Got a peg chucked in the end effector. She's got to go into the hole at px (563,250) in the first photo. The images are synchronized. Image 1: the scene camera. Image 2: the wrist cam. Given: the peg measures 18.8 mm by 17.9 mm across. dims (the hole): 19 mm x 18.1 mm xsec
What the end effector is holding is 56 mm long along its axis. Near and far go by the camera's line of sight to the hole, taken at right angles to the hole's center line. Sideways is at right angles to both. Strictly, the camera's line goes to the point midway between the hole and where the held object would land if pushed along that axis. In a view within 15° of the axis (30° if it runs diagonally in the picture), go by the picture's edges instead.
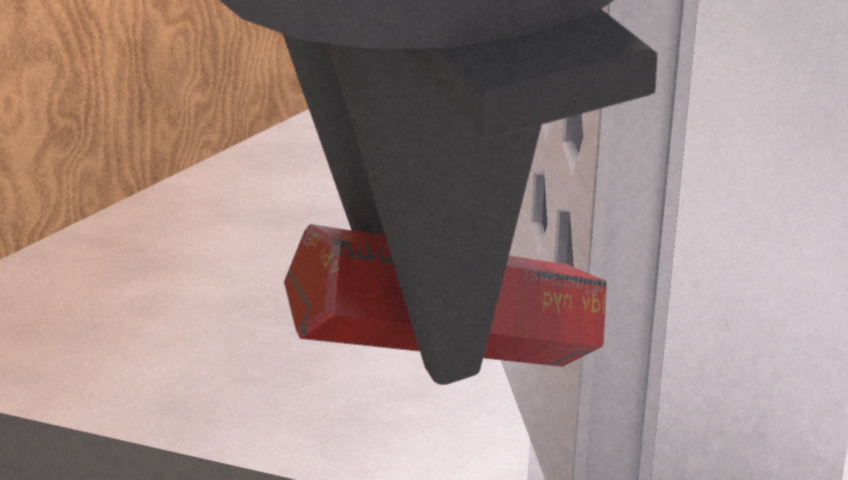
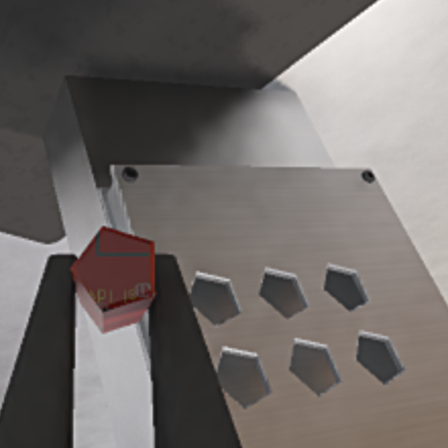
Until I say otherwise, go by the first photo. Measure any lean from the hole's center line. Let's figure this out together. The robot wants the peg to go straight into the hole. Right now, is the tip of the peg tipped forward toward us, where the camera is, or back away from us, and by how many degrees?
Back away from us, 26 degrees.
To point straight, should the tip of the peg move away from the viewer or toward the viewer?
toward
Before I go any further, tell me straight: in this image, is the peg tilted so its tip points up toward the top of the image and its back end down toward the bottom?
No
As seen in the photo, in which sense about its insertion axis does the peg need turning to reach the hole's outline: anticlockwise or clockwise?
anticlockwise
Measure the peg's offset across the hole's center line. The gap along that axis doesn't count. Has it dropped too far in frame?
Yes
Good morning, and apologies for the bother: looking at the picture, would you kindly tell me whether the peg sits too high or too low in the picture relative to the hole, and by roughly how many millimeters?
Too low, by 12.8 mm
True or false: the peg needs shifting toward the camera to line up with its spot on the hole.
False
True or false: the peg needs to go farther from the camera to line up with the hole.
True
